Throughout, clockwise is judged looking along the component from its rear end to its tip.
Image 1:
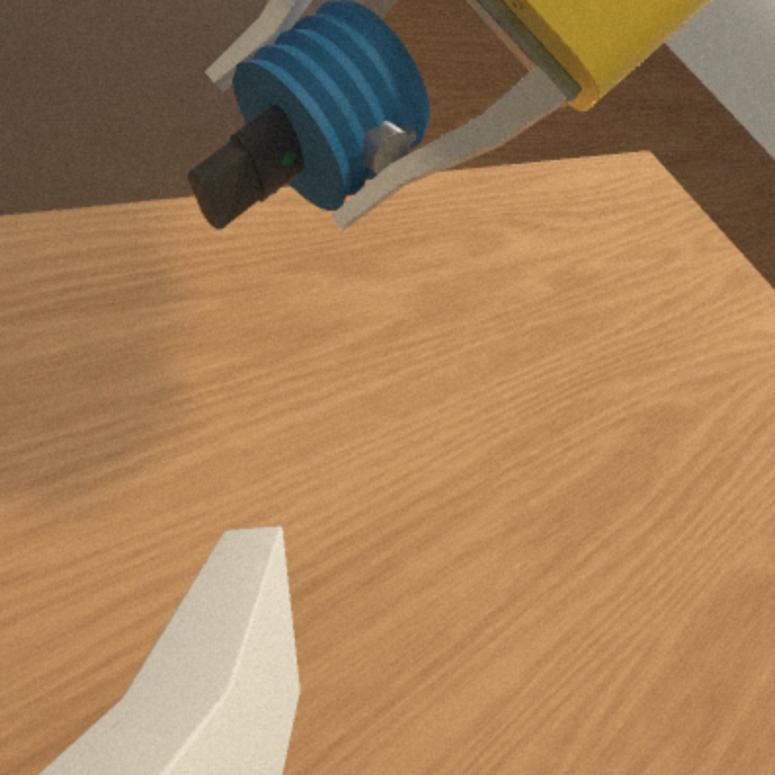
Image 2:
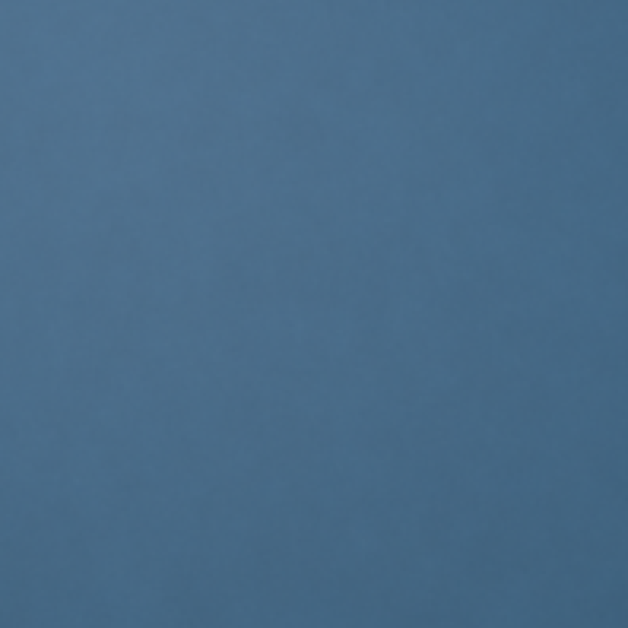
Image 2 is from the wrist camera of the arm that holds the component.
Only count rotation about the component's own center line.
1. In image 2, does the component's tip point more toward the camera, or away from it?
Away
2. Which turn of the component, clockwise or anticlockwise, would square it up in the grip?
Anticlockwise
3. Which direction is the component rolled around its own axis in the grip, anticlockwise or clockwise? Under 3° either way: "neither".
Clockwise
